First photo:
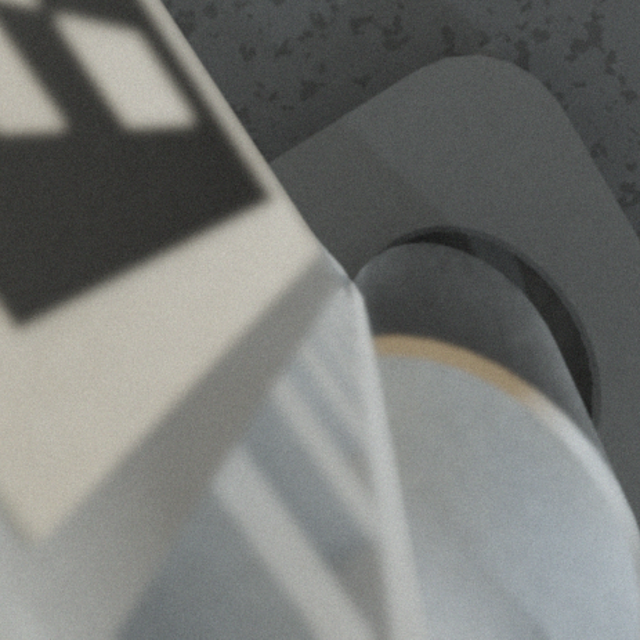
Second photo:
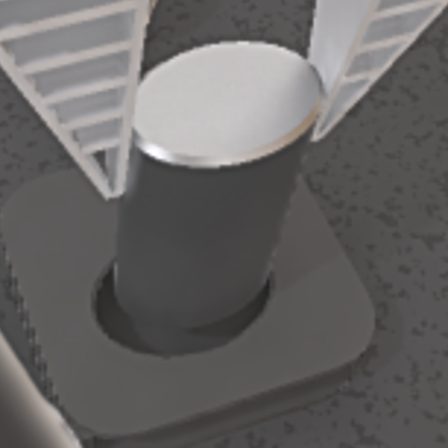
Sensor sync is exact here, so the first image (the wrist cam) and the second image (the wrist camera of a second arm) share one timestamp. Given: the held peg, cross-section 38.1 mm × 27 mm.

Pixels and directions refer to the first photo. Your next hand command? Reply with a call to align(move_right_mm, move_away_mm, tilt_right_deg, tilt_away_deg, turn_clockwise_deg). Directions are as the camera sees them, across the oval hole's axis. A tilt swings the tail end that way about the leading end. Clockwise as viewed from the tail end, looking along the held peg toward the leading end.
align(2.8, 1.7, 0, 1, 6)
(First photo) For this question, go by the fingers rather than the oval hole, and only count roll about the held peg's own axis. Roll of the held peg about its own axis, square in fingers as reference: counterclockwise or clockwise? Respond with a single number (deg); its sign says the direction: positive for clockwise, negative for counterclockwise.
-5.7
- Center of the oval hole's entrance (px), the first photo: x=477, y=367
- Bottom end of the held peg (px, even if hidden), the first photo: x=457, y=362
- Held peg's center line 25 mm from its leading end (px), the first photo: x=457, y=417
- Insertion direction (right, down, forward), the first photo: [-0.03, -0.17, 0.99]
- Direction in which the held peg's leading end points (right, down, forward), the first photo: [-0.02, -0.15, 0.99]
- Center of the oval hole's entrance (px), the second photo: x=183, y=290
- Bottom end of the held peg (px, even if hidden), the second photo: x=192, y=275
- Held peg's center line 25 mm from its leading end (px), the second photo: x=204, y=211
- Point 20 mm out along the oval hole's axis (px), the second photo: x=190, y=242
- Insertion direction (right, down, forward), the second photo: [-0.01, 0.51, 0.86]
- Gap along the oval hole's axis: 2.5 mm
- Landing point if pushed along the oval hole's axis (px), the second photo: x=191, y=281
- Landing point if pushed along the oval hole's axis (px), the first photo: x=457, y=357
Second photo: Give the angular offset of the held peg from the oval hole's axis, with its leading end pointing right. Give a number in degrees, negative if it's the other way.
-0.9
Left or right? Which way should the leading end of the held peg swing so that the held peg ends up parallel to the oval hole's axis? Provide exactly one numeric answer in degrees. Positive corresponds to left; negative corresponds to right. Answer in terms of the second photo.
-0.9
